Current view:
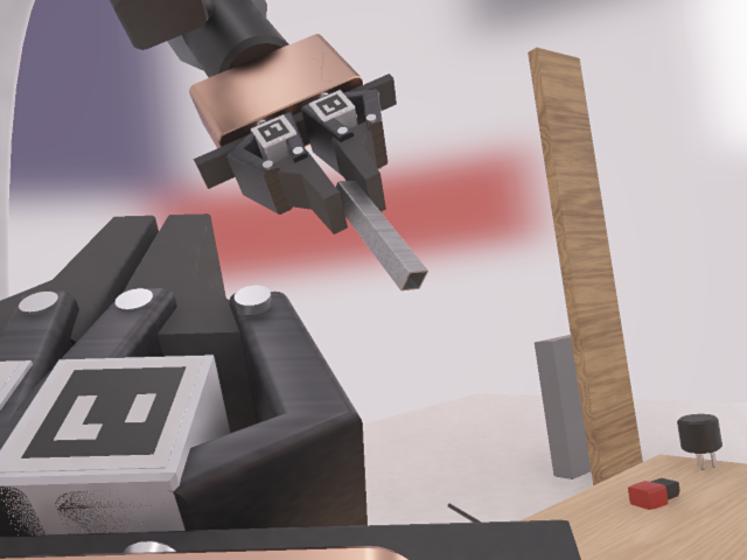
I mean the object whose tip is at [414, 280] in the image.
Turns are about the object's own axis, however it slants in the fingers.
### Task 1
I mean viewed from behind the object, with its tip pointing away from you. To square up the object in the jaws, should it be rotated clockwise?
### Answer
Yes
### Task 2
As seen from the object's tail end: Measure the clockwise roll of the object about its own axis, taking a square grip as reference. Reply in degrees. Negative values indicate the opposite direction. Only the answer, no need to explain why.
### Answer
-30
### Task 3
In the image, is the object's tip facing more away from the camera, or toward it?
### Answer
Toward
